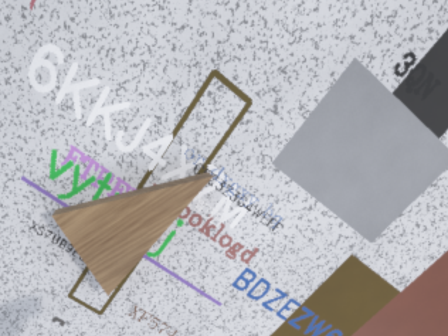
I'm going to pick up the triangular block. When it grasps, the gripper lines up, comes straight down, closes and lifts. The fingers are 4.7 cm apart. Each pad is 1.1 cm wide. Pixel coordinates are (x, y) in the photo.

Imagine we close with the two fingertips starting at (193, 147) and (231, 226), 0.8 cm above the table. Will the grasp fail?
No.
